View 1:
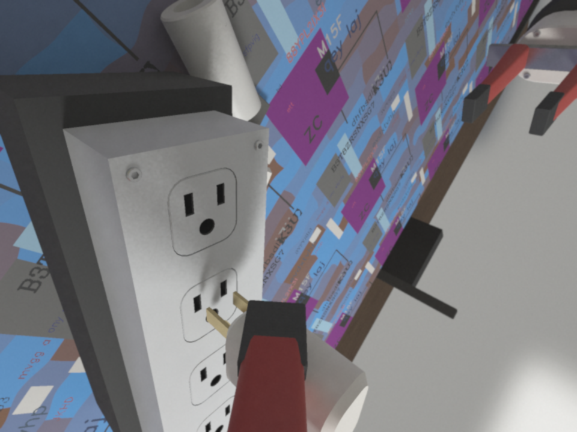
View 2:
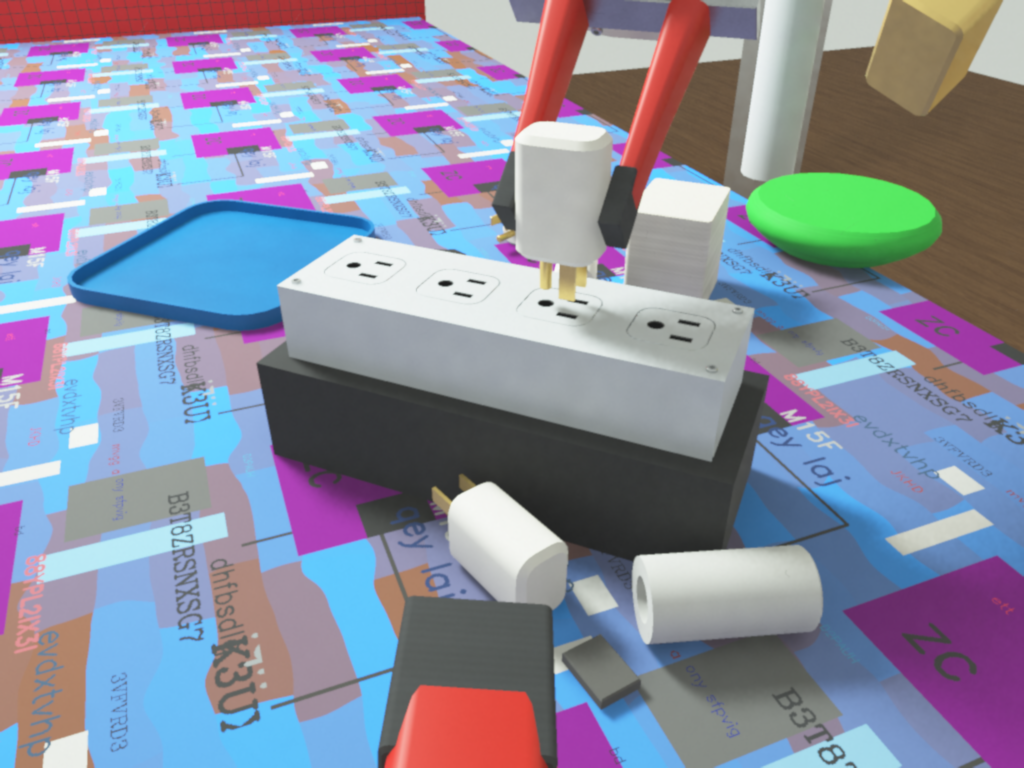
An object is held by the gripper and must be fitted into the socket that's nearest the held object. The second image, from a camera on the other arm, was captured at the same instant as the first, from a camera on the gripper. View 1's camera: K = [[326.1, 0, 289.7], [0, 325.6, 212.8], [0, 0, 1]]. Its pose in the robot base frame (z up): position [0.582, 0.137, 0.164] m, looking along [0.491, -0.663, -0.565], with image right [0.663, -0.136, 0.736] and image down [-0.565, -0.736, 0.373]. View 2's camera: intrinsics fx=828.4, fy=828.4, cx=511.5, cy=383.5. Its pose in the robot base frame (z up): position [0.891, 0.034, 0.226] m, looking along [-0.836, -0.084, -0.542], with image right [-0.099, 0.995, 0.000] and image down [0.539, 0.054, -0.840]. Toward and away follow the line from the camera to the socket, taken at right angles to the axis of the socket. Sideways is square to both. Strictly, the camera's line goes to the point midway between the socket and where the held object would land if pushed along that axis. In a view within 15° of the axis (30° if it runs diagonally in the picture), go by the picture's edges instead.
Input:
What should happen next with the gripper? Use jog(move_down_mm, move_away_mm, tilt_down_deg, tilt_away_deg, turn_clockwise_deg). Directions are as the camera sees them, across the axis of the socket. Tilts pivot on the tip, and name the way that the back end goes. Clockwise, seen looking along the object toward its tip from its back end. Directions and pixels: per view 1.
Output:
jog(-0.1, -0.2, 0, 0, 0)
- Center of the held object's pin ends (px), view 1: (221, 314)
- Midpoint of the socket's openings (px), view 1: (211, 305)
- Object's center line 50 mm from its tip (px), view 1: (318, 401)
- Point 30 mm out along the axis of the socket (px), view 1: (261, 349)
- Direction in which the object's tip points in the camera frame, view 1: [-0.74, -0.38, 0.56]
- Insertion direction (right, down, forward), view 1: [-0.74, -0.37, 0.57]
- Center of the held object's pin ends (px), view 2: (560, 290)
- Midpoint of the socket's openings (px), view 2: (560, 305)
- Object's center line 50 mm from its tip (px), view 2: (563, 161)
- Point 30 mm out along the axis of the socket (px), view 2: (562, 233)
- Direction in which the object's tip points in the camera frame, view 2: [0.01, 0.84, 0.54]
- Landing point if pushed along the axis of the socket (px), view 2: (559, 305)
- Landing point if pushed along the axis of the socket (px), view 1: (211, 305)
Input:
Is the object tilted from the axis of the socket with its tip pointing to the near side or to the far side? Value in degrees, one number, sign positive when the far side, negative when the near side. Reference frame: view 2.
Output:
0
